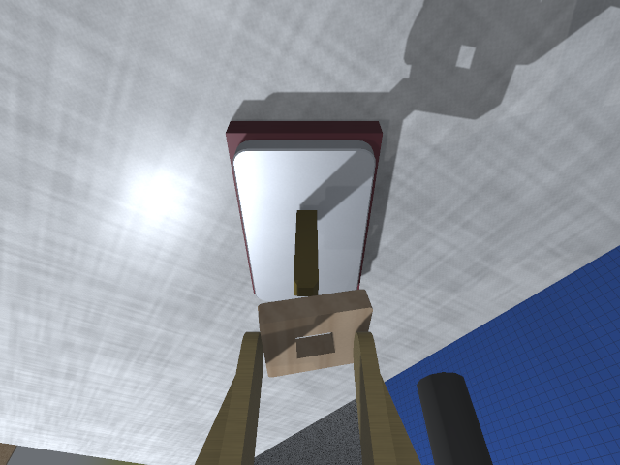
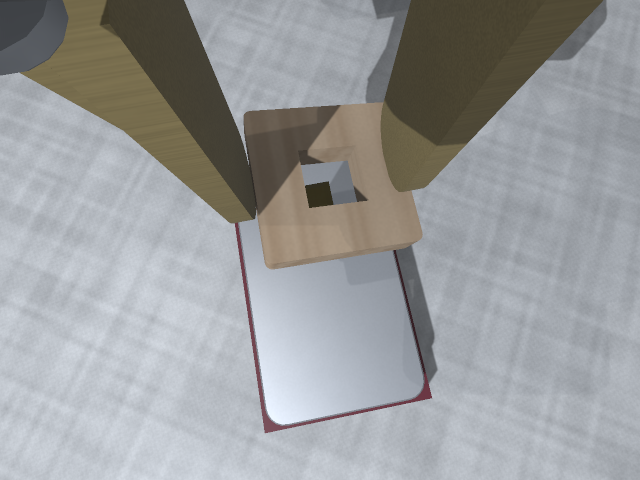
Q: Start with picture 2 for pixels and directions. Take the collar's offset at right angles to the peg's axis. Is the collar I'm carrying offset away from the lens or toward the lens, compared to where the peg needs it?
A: It's offset toward the lens.
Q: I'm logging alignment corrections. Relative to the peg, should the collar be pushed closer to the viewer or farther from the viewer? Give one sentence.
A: It should be pushed farther from the viewer.
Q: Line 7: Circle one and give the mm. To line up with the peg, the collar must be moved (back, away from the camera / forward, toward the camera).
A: Back, away from the camera, 2 mm
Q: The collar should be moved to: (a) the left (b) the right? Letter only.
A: a
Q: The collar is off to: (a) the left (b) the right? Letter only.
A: b
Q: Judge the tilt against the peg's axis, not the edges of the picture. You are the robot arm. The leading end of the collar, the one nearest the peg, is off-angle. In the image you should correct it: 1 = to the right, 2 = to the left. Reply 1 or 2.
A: 1
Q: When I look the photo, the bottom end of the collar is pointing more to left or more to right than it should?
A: left
